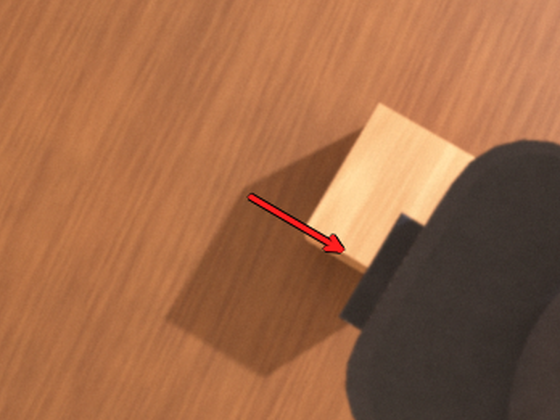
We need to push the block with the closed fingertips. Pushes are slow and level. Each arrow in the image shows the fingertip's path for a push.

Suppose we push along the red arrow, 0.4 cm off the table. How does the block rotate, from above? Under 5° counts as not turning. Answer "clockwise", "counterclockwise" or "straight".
counterclockwise
